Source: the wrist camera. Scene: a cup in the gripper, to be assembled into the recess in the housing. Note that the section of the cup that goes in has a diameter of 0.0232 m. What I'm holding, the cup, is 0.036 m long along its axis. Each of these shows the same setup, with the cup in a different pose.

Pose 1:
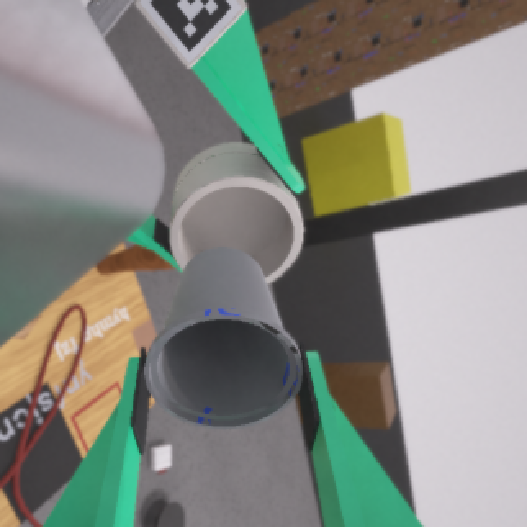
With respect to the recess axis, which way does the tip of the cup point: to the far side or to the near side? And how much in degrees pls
6° to the far side
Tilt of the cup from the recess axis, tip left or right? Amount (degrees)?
1° right
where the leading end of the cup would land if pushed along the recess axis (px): [221, 253]

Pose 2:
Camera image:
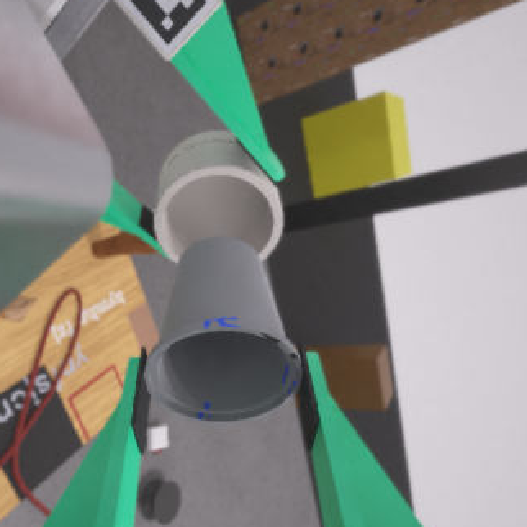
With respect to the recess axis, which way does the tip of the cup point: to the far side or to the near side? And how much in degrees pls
0°
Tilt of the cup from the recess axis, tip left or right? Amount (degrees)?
0°
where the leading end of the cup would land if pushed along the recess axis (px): [217, 227]

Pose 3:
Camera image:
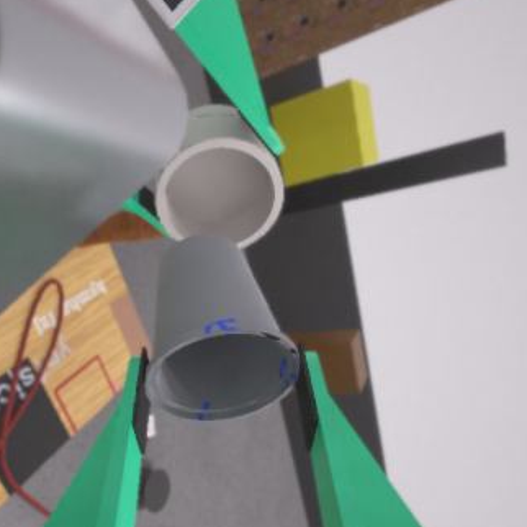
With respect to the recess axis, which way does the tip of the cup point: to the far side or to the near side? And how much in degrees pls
2° to the near side
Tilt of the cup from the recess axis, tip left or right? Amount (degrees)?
4° left
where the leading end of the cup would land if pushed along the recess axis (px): [196, 212]

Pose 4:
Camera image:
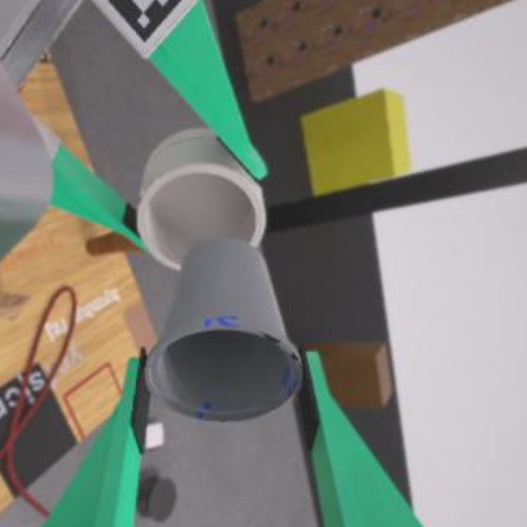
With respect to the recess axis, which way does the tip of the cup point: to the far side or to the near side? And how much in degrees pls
1° to the far side
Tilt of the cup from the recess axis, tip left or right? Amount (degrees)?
2° right
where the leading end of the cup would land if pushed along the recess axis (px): [221, 226]

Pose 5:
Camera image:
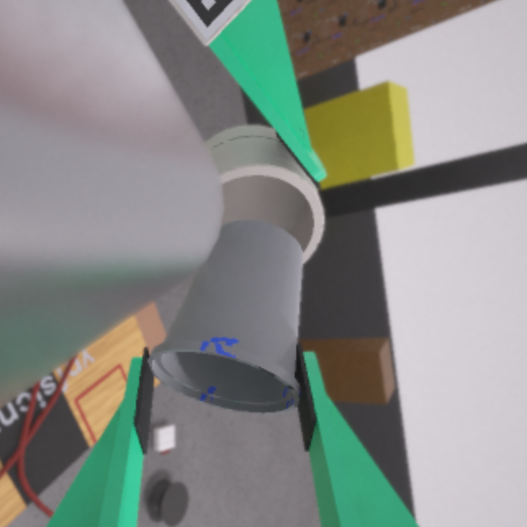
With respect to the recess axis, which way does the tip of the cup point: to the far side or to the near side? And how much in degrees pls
13° to the near side
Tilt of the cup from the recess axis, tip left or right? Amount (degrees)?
18° right
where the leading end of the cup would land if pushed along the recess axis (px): [252, 223]

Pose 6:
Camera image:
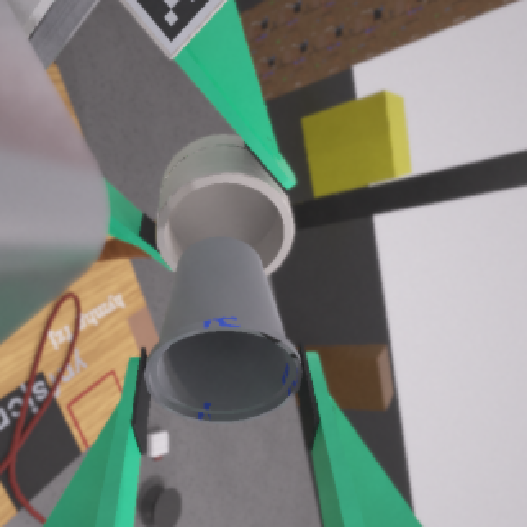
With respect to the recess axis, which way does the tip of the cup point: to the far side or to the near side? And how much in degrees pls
0°
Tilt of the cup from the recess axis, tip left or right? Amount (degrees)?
0°
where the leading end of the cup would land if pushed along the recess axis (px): [218, 246]

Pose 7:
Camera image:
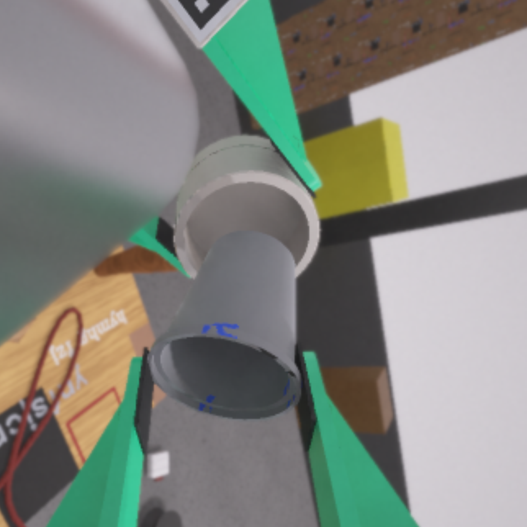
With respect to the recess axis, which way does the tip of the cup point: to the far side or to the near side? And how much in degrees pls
6° to the near side
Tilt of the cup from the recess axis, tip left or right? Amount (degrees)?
14° right
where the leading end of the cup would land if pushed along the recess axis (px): [248, 250]
